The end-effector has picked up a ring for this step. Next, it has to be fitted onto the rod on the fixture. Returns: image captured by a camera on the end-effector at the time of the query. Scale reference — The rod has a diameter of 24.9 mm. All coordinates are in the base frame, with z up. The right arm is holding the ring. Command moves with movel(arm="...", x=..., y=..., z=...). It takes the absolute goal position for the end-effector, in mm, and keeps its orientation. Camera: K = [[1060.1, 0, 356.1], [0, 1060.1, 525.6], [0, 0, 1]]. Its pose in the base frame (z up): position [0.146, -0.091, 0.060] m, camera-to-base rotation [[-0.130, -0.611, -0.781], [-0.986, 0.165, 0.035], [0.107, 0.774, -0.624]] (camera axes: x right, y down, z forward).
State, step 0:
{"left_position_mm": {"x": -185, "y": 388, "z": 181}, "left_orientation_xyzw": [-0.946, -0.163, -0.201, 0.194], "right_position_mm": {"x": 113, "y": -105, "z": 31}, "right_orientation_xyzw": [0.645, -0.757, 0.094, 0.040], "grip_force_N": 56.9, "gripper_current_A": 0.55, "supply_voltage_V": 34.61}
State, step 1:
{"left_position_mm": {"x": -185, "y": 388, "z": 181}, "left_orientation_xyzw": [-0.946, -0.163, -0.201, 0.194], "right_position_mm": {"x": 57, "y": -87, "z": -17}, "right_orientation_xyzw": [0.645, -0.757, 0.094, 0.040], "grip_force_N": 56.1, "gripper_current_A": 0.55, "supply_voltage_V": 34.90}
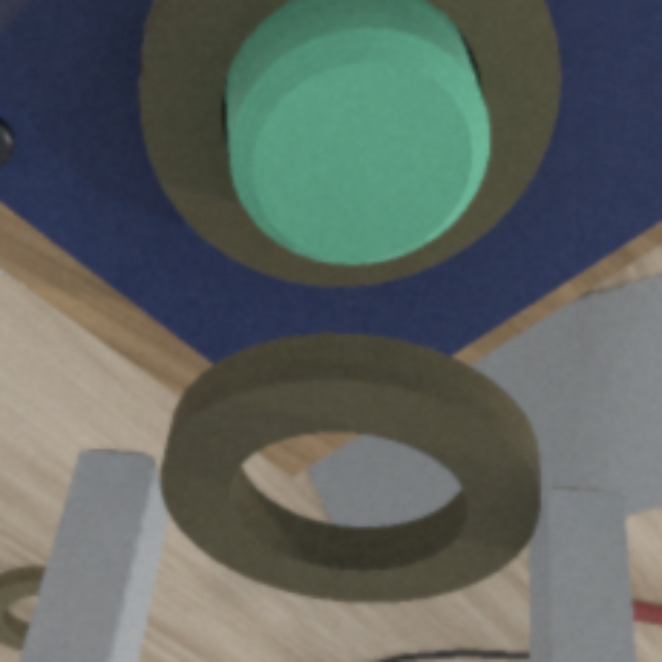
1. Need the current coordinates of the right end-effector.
{"x": 57, "y": -87, "z": -17}
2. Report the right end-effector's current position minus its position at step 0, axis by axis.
{"x": -56, "y": 18, "z": -48}
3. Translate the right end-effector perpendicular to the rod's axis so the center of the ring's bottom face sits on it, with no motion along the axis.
movel(arm="right", x=89, y=-93, z=-17)
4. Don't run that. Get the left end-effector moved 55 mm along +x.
movel(arm="left", x=-130, y=388, z=181)
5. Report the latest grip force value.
56.1 N
